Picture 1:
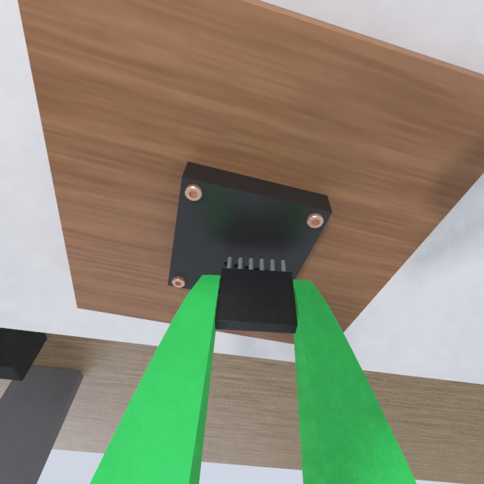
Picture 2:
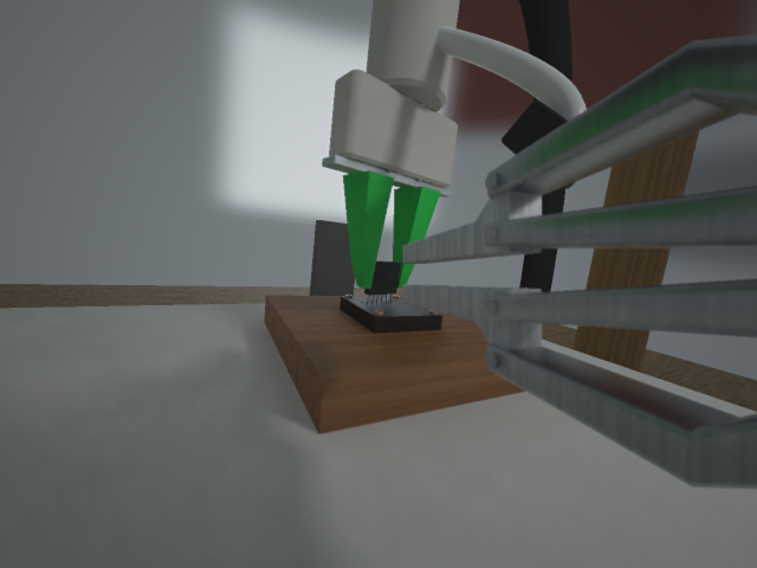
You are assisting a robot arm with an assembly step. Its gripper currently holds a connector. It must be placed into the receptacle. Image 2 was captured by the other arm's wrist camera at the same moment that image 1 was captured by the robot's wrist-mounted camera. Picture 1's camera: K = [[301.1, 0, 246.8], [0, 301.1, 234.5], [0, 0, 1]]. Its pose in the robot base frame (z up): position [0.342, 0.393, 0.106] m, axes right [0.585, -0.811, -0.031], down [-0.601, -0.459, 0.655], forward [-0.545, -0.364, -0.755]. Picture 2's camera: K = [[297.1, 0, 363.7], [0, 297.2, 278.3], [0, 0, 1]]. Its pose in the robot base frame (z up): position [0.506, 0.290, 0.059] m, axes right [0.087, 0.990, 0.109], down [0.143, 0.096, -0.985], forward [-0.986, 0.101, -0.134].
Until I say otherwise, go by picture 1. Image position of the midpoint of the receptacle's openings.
(252, 269)
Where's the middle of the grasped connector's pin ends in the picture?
(256, 259)
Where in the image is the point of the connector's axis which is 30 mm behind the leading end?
(255, 312)
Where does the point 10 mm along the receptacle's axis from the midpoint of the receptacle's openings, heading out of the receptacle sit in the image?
(251, 285)
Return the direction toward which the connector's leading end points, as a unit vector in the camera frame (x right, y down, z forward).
[0.03, -0.64, 0.77]
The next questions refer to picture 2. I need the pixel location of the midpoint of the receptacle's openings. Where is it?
(375, 302)
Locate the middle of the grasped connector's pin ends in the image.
(379, 304)
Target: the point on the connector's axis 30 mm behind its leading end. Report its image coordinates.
(383, 269)
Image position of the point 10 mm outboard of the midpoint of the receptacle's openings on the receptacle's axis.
(376, 291)
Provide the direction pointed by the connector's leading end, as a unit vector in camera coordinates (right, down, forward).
[-0.12, 0.98, 0.15]
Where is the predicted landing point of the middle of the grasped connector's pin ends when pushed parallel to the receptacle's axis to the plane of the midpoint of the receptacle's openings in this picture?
(379, 304)
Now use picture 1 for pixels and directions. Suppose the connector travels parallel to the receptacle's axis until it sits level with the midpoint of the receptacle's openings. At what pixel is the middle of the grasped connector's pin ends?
(256, 259)
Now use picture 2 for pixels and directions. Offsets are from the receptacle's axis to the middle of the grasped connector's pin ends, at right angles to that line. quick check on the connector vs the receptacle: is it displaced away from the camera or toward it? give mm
toward the camera, 6.5 mm
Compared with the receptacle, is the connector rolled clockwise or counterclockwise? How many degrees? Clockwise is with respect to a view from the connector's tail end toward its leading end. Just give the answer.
counterclockwise, 11.8°
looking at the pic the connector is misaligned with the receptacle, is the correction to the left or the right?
to the left
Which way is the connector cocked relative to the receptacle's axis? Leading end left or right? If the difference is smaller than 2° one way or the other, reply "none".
none
